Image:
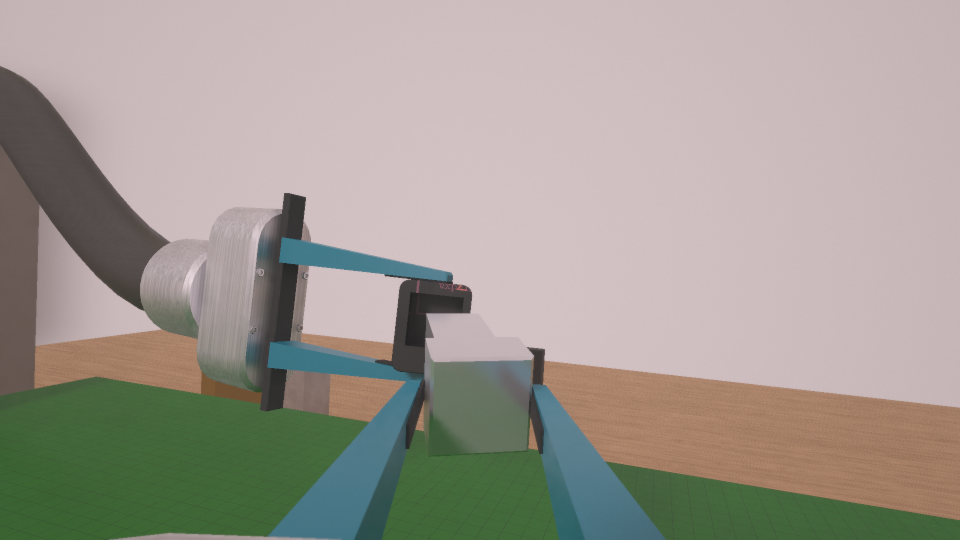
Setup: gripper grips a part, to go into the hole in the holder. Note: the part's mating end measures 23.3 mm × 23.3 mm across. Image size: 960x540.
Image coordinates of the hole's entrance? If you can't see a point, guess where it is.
[434, 321]

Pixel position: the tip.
[451, 338]

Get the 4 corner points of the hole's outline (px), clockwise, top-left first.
[410, 292], [463, 297], [458, 350], [404, 345]

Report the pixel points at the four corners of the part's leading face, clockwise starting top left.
[426, 313], [478, 313], [476, 363], [424, 364]

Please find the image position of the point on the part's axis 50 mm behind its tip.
[469, 380]

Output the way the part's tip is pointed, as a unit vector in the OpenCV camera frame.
[-0.17, -0.18, 0.97]

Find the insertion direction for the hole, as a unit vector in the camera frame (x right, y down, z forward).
[-0.04, 0.01, 1.00]

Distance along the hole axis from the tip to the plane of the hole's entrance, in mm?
Unclear when looking along the axis: about 13 to 41 mm. A side view would help.

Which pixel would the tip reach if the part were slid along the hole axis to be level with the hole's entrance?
[451, 332]

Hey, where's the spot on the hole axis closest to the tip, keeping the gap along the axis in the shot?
[432, 326]

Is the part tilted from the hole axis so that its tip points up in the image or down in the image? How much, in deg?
up, 10 degrees

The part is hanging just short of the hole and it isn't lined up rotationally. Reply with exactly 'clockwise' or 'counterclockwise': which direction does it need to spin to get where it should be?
clockwise

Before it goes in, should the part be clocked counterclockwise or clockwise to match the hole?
clockwise

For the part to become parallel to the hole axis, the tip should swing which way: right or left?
right

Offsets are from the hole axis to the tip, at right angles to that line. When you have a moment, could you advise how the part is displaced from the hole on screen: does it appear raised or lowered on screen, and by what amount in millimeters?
Lowered, 5.3 mm
